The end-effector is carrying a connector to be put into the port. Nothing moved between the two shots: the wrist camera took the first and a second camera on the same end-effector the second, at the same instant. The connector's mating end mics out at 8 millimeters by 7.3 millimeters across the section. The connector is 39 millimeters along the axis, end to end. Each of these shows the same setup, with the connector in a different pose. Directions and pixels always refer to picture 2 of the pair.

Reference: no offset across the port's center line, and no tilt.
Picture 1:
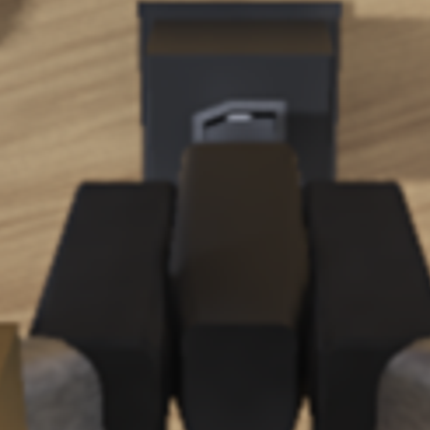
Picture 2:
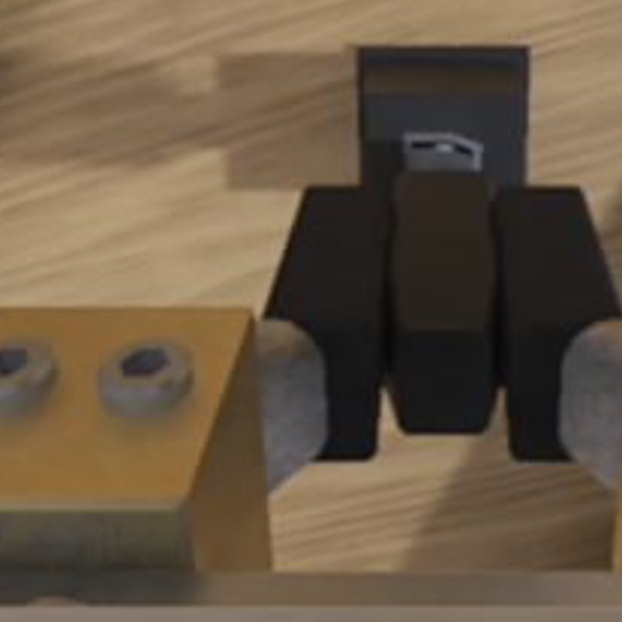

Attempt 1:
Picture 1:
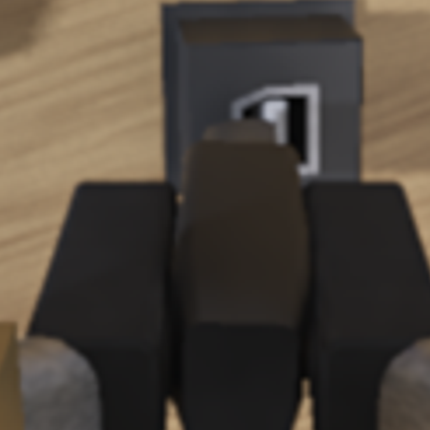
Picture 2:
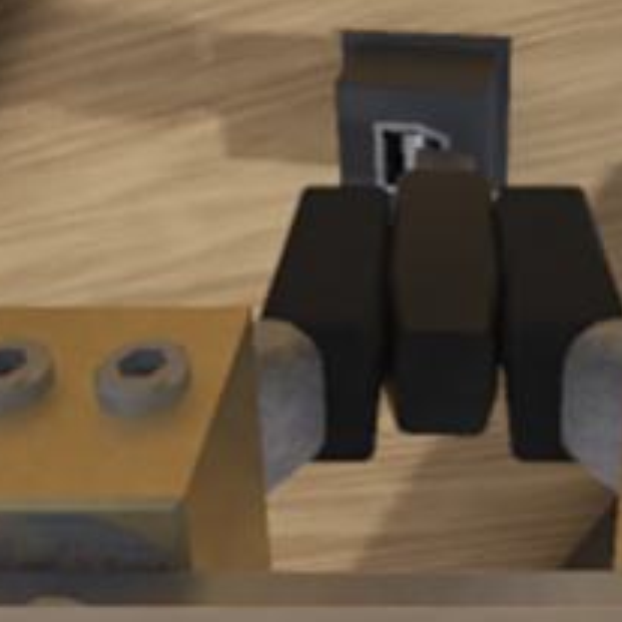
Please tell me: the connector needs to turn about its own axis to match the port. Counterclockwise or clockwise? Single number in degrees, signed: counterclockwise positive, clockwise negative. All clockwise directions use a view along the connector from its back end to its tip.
2.0
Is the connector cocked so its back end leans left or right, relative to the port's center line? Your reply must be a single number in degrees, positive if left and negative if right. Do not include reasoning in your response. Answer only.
-5.7
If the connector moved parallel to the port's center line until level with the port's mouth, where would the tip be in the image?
[447, 158]
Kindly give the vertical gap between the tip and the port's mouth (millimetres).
4.8 mm
